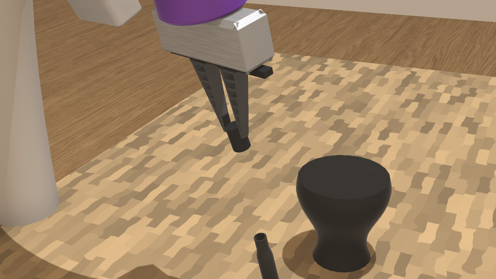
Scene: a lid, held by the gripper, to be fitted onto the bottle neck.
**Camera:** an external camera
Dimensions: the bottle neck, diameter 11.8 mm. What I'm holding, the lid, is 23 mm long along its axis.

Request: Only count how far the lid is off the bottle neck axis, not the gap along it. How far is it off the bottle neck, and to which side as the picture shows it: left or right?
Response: 3.9 mm to the right
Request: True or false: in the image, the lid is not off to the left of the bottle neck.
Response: True
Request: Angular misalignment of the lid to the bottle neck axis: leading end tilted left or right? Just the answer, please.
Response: Right
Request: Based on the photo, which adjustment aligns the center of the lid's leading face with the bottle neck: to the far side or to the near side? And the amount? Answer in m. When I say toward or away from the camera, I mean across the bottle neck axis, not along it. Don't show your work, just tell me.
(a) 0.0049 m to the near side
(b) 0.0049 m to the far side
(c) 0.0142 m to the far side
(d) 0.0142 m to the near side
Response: d
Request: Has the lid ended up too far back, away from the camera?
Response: Yes
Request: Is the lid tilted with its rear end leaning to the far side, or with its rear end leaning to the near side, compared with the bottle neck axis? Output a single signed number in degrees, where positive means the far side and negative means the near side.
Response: 1
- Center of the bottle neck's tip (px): (260, 236)
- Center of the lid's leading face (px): (242, 147)
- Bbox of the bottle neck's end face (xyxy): [253, 232, 266, 241]
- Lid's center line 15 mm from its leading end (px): (236, 132)
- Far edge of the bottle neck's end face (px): (259, 232)
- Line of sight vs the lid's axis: 60 deg
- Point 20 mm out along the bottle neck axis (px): (255, 219)
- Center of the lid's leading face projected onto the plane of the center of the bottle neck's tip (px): (261, 226)
